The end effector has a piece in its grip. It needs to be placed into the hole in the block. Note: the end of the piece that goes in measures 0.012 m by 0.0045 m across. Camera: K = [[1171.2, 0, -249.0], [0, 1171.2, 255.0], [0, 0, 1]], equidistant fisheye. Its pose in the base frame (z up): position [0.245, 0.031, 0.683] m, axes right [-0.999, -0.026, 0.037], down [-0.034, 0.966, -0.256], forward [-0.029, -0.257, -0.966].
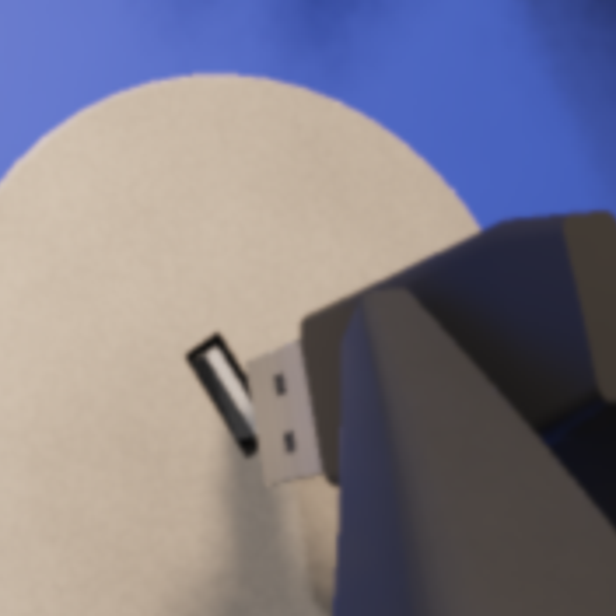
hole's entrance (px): x=233, y=394
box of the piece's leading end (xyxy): [243, 356, 302, 486]
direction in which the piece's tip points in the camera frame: [-0.11, 0.28, 0.95]
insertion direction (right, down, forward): [-0.04, 0.26, 0.97]
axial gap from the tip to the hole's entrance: 6.3 mm
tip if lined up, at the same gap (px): x=260, y=385
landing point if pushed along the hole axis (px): x=245, y=428
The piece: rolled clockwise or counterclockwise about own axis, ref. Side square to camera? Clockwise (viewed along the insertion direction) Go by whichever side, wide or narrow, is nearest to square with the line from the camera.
clockwise
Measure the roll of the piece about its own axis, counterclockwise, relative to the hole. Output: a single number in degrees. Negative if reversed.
-25
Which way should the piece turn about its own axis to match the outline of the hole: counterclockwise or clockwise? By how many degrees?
counterclockwise, 25 degrees
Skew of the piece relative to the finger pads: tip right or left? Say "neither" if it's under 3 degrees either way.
left
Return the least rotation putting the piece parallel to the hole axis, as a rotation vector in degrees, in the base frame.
[-2, 4, 0]
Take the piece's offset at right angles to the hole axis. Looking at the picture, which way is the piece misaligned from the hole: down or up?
Down
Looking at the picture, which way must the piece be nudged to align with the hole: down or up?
Up
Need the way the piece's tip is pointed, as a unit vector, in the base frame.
[0.07, 0.03, -1.00]
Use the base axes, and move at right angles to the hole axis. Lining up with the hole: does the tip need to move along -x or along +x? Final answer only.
+x
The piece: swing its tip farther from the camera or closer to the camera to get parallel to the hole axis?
farther
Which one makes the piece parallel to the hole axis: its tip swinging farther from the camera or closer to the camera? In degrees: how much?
farther, 4 degrees
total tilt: 4 degrees
